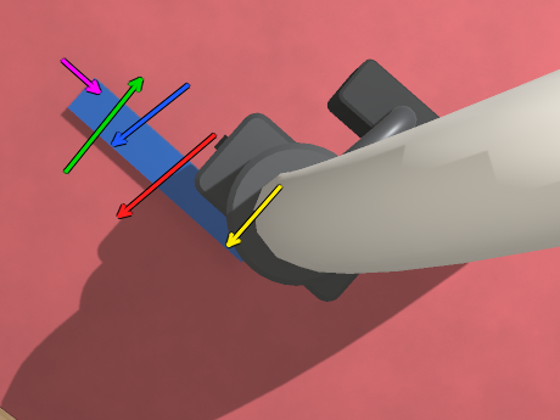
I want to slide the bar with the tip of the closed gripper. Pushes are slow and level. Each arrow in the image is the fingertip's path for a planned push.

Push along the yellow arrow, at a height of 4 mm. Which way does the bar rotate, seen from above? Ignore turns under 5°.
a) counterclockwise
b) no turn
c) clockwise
c
